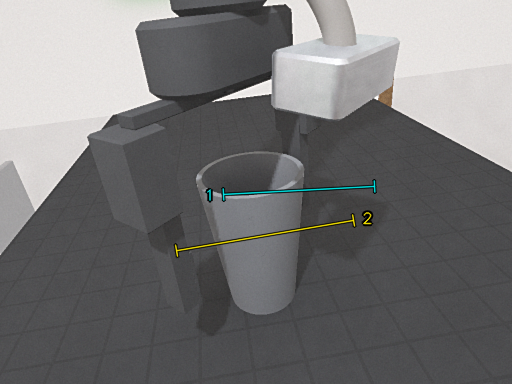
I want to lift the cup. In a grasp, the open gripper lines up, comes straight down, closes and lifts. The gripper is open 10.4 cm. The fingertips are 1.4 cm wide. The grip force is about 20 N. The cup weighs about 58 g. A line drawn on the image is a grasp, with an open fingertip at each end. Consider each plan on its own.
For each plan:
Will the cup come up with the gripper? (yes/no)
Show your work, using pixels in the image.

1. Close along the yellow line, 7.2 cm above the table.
Open fingertips: (176, 250) and (353, 220)
Way in: clear.
The fingers overlap it by 2.6 cm from their tips.
They only catch its edge, so the first finger pushes it aside.
Answer: no

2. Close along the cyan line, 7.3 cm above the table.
Open fingertips: (223, 194) and (374, 186)
Way in: a finger hits the cup at (218, 162).
Answer: no
